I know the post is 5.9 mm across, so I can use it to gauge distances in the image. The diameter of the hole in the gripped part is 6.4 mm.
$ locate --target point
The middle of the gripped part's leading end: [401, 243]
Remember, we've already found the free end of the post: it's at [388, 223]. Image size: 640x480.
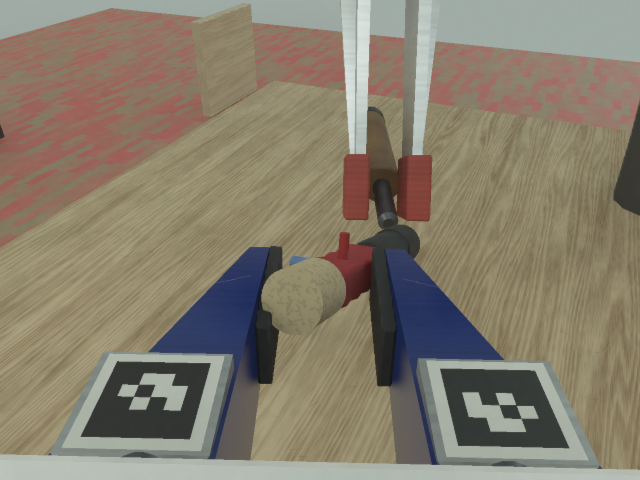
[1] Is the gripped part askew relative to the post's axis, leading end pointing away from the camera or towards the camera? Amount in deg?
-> away, 24.8 degrees
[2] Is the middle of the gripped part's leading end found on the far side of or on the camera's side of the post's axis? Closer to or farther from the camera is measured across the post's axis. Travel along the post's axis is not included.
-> far side
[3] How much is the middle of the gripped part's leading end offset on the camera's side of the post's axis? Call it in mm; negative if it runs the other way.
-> -2
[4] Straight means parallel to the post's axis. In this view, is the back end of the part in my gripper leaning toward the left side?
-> Yes
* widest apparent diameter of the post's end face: 11 px
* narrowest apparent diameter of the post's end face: 10 px
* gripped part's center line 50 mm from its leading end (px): [334, 278]
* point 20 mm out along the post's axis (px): [395, 259]
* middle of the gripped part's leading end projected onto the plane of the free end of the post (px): [397, 228]
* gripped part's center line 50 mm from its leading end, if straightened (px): [427, 366]
